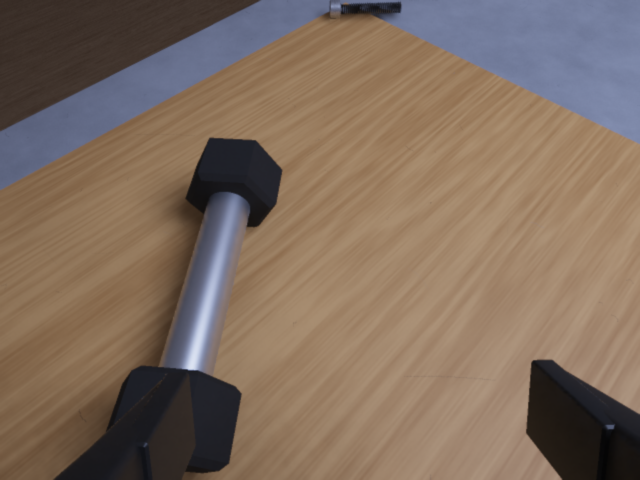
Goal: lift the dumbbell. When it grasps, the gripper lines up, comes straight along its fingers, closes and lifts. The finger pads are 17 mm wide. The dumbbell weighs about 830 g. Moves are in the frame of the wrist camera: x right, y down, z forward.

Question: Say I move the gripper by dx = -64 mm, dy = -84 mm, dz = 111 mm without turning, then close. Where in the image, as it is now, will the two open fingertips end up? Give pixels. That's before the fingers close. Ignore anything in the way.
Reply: (134, 155) and (295, 151)

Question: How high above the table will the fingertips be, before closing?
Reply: 60 mm

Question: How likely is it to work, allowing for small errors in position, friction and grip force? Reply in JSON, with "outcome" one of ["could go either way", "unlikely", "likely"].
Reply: {"outcome": "unlikely"}
